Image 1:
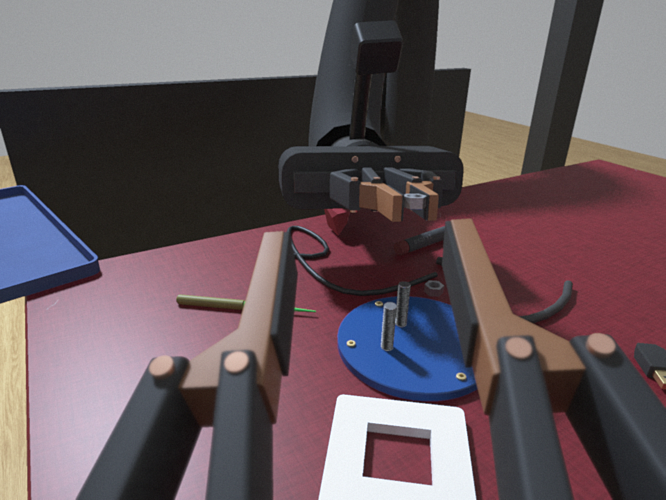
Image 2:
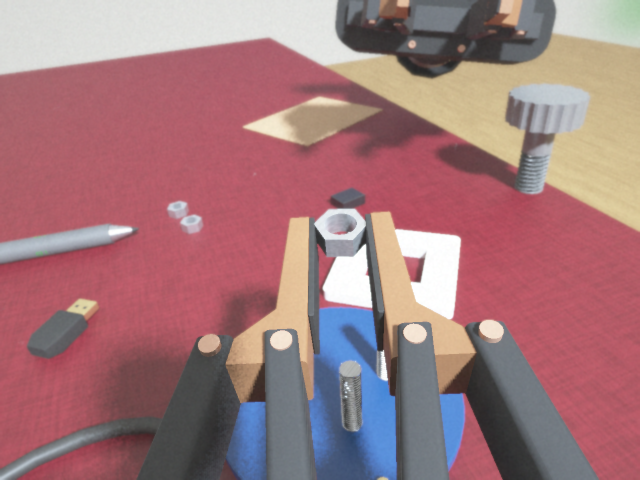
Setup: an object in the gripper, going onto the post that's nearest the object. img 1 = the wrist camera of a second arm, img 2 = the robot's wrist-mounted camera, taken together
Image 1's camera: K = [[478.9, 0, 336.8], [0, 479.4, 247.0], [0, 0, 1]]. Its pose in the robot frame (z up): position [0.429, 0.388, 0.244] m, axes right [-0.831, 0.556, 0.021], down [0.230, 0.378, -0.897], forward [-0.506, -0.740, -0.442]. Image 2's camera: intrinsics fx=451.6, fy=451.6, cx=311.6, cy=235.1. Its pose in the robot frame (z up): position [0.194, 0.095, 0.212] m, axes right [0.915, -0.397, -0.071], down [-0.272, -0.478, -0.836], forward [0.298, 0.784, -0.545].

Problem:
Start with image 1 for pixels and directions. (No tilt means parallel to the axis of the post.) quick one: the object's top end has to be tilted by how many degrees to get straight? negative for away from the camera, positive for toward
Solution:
+9°

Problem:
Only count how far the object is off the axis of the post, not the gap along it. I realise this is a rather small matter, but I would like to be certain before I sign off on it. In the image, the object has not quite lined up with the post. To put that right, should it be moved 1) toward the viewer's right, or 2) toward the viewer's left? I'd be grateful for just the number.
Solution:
2

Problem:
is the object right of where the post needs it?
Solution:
yes

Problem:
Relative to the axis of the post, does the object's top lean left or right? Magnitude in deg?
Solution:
2 degrees left
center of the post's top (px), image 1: (404, 284)
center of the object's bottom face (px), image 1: (413, 206)
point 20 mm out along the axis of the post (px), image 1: (407, 256)
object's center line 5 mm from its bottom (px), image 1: (414, 198)
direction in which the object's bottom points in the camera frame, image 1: [-0.01, 0.95, 0.30]
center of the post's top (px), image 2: (350, 368)
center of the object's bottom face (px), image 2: (341, 242)
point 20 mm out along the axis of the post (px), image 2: (348, 327)
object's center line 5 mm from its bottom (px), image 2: (340, 228)
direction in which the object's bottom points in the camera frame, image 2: [0.09, 0.74, 0.66]
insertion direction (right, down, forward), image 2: [0.07, 0.84, 0.54]
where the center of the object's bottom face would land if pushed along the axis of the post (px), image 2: (347, 368)
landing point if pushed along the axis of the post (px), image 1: (406, 284)

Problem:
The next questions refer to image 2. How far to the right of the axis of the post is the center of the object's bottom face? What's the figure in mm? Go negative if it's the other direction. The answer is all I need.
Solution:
-1.1

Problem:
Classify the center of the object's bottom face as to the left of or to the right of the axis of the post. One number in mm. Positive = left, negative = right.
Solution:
1.1
